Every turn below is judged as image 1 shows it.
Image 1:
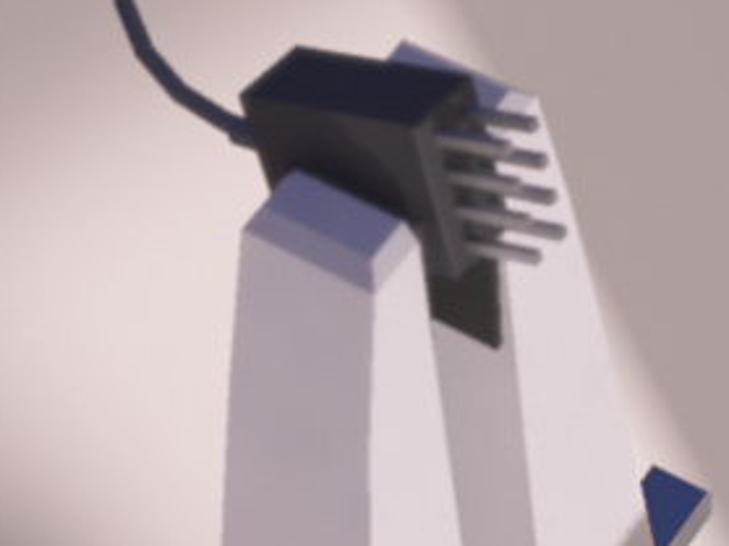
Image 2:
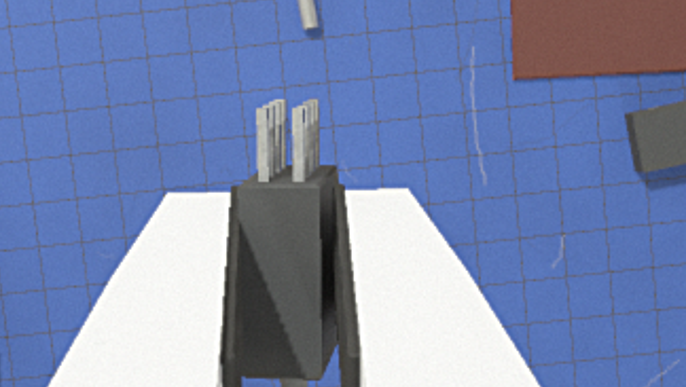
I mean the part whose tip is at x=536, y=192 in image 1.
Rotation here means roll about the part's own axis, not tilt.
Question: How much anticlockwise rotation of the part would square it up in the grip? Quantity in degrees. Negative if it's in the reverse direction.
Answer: 9
